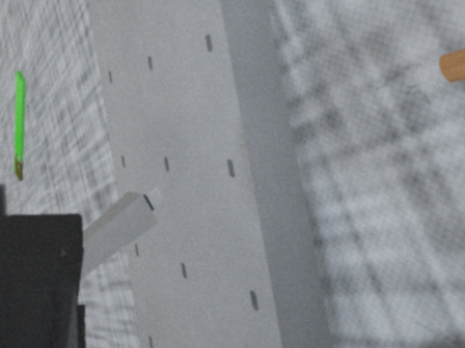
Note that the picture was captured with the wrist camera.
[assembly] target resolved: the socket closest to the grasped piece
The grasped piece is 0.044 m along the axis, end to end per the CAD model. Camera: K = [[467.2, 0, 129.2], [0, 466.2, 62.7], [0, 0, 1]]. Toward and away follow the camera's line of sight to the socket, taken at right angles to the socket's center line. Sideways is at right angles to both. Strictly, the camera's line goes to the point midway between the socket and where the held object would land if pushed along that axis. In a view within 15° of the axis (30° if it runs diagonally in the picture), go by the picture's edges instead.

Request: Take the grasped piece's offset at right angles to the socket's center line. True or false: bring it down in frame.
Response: False
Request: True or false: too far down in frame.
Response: True
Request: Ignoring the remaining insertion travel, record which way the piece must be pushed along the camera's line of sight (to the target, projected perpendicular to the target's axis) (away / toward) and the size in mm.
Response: Away, 2.5 mm
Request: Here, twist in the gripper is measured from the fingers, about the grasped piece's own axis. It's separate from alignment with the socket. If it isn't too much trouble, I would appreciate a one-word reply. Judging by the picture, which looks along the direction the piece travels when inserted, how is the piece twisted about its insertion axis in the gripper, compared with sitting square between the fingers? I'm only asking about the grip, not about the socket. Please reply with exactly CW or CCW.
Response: CCW
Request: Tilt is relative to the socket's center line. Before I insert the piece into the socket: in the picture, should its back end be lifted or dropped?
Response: Lifted
